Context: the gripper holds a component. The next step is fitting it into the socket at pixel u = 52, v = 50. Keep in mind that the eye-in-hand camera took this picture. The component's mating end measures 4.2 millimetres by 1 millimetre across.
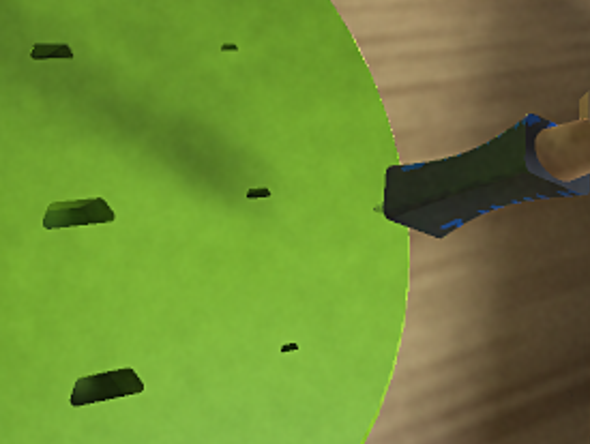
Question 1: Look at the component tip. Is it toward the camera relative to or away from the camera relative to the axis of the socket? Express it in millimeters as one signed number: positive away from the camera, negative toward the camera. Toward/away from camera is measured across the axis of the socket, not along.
22.5

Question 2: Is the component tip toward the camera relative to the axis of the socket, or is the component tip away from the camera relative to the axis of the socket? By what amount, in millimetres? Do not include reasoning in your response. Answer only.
away, 22.5 mm

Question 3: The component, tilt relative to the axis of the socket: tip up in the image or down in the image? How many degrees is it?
0 degrees

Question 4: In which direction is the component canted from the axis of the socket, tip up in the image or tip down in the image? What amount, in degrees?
0 degrees

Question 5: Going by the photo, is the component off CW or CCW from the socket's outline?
It's off 22° CW.

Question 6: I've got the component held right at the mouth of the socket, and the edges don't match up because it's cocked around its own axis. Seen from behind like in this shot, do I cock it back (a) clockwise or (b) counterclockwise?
b

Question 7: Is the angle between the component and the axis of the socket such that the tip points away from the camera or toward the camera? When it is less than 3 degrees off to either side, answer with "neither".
neither

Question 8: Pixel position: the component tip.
(387, 211)

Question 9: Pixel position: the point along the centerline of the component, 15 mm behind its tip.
(485, 178)

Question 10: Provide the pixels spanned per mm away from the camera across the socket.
8.5

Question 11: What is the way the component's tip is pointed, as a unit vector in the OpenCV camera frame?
[-0.61, 0.33, 0.72]

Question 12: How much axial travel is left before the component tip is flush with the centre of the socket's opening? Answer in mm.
10.9 mm

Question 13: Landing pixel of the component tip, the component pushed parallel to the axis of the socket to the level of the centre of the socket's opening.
(325, 232)

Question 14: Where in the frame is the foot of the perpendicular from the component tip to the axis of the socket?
(103, 16)
